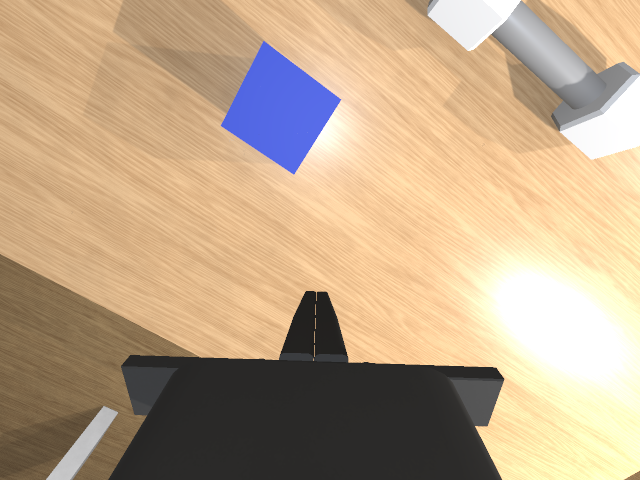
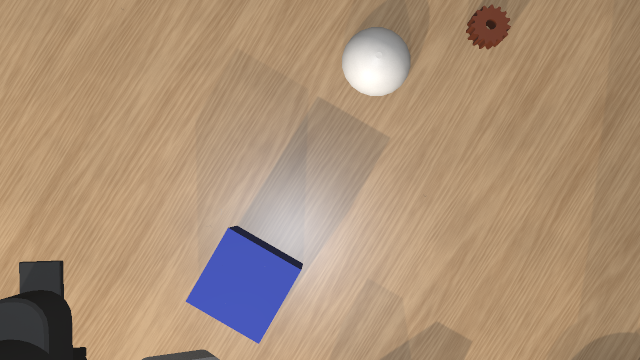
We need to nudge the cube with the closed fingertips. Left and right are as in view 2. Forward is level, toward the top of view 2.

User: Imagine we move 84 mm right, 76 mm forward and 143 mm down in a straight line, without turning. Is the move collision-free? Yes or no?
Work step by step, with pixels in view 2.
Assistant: Path of the gripper's tip: (76, 356) to (237, 227)
Height above the table: 158 mm to 14 mm
After 126 mm, a finger hits the cube at (204, 268).
Answer: No
